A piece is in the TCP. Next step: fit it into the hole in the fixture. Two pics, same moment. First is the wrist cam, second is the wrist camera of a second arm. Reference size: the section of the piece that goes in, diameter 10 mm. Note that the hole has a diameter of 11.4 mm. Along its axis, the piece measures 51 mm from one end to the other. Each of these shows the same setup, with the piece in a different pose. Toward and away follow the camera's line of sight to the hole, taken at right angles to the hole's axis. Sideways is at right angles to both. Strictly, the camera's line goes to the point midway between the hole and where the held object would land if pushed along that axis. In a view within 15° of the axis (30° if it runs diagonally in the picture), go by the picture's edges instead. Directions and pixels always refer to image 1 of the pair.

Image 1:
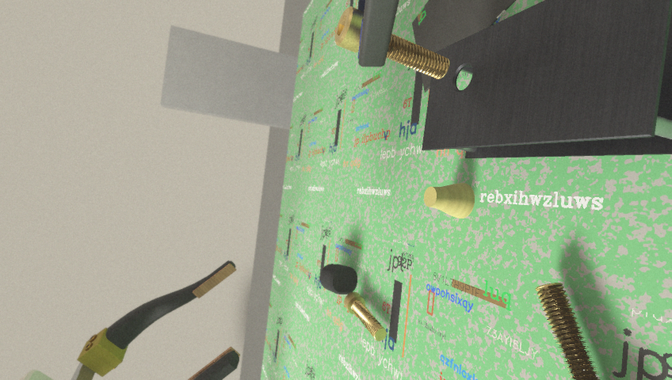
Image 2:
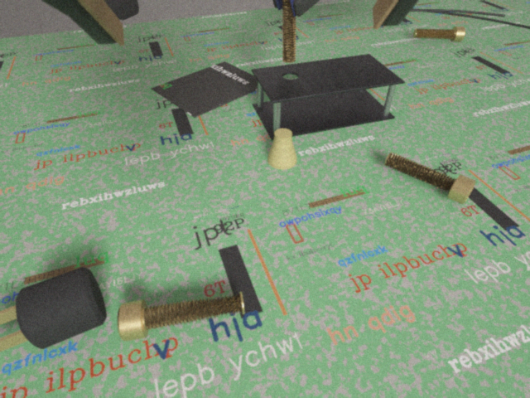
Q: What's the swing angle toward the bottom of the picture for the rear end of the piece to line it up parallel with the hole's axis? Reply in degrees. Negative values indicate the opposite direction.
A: 5.9
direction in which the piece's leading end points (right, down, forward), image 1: [0.91, 0.23, 0.35]
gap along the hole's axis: 0.0103 m

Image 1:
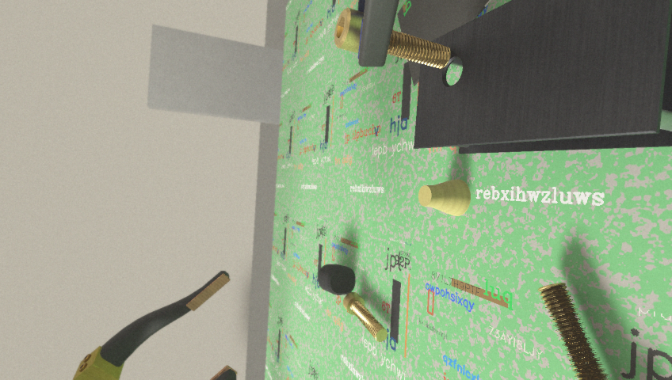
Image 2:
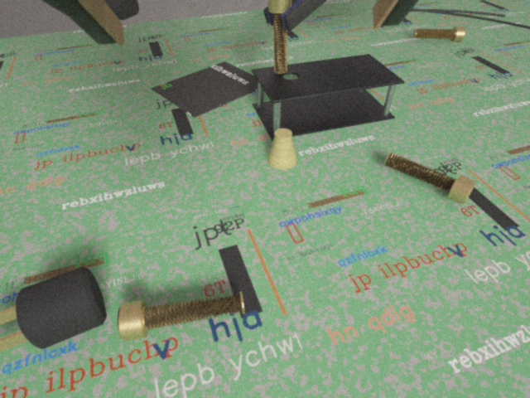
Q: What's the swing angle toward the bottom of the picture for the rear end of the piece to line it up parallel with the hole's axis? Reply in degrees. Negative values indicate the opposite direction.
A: 2.4
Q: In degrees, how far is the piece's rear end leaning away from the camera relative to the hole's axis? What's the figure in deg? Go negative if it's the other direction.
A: 2.6
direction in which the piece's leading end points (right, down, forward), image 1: [0.93, 0.12, 0.35]
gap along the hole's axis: 0.0006 m

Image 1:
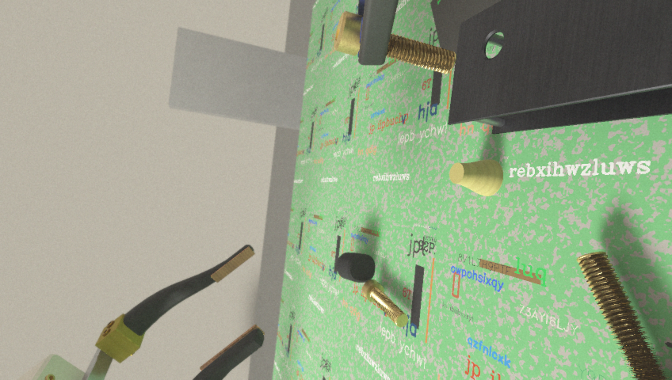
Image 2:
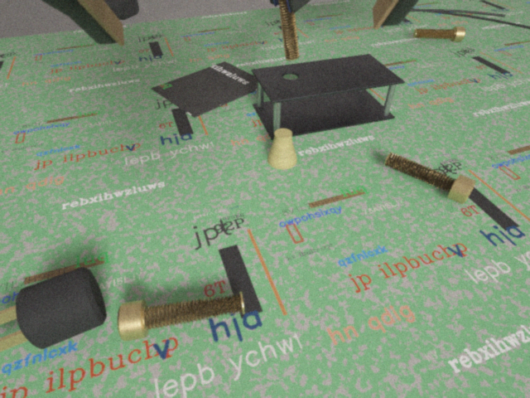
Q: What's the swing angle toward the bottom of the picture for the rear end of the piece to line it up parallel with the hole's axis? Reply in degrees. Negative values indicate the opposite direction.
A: 0.2
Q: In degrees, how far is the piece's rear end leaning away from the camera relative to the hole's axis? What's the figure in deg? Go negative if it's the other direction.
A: 9.2
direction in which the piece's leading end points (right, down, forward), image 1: [0.96, 0.19, 0.20]
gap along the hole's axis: 0.0180 m

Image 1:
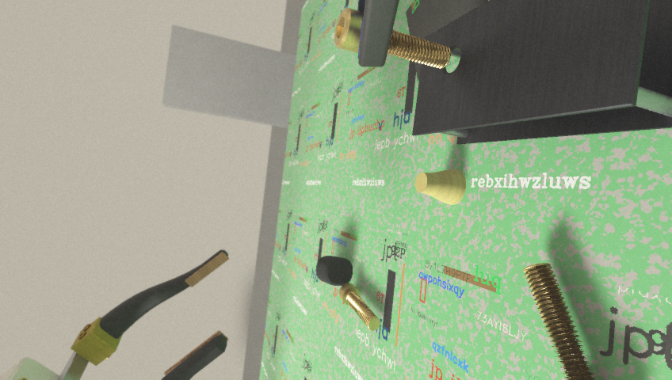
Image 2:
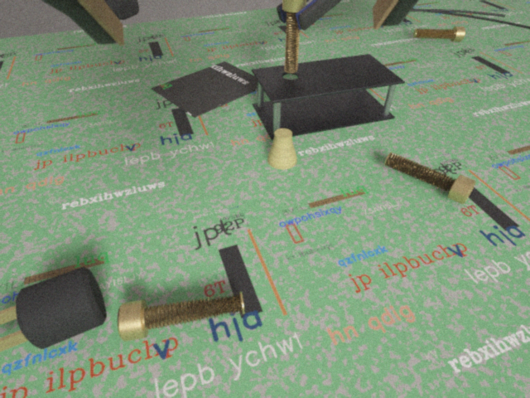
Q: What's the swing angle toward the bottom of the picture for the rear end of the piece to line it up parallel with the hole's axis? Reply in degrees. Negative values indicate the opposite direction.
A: 0.0
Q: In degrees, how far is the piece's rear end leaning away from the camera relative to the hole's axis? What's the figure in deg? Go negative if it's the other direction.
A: 0.0
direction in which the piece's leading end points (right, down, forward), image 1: [0.93, 0.12, 0.35]
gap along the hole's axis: 0.0038 m
